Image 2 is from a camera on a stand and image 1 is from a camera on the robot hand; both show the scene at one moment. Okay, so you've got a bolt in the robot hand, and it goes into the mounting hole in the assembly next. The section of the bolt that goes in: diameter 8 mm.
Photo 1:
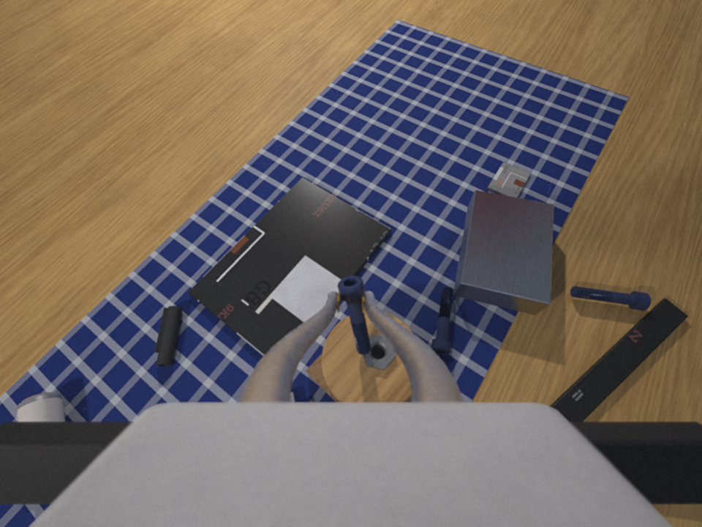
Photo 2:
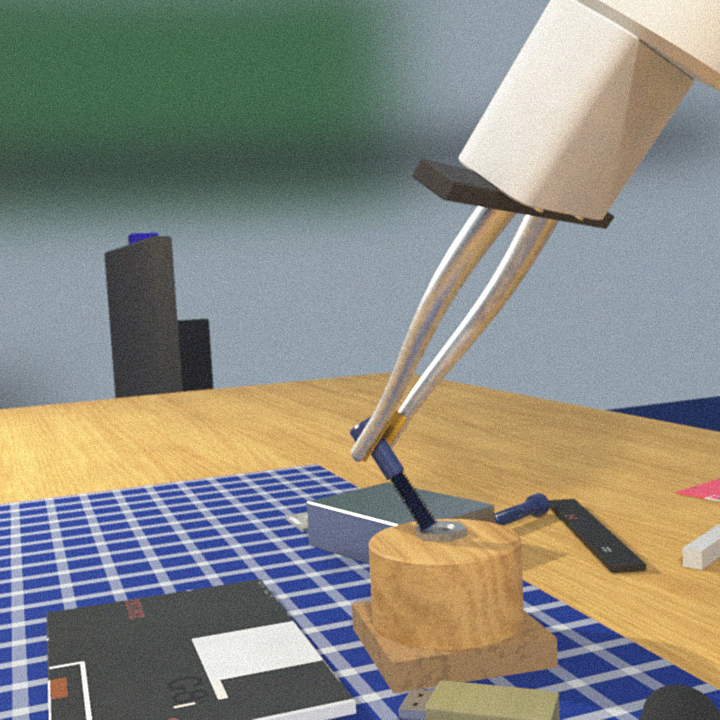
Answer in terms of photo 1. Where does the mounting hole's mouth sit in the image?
(378, 351)
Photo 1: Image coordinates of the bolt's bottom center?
(364, 349)
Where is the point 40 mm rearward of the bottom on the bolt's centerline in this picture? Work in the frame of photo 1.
(351, 291)
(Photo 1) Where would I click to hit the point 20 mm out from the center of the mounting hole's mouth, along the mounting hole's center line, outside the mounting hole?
(379, 342)
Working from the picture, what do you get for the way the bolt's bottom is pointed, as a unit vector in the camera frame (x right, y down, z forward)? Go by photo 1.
[0.17, 0.83, 0.53]
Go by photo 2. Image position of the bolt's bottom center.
(429, 527)
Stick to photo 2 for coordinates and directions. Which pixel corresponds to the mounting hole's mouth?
(441, 527)
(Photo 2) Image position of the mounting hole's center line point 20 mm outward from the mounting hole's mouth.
(438, 474)
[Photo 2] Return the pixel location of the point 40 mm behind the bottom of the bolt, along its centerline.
(370, 434)
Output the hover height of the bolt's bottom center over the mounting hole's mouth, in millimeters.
2.0 mm
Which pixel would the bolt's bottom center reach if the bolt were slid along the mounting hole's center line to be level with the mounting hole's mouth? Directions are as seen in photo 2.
(429, 532)
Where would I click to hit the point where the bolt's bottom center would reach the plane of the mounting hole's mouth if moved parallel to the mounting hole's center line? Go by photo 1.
(364, 350)
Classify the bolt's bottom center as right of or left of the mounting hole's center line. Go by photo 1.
left
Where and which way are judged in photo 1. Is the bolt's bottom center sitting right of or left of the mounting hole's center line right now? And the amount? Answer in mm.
left, 7.7 mm
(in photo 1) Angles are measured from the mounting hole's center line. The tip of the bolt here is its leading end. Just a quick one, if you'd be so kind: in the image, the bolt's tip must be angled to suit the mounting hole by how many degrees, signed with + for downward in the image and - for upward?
-31°
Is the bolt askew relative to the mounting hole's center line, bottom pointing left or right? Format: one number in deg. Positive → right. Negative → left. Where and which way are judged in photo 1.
+7
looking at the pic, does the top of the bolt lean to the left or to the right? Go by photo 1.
left
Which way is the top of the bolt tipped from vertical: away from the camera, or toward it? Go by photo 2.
away
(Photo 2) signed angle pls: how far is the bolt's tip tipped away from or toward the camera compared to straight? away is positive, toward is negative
-10°
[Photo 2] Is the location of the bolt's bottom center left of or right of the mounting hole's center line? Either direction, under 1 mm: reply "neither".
left
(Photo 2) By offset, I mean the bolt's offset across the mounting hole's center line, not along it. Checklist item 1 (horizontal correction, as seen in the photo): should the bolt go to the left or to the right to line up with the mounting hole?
Right
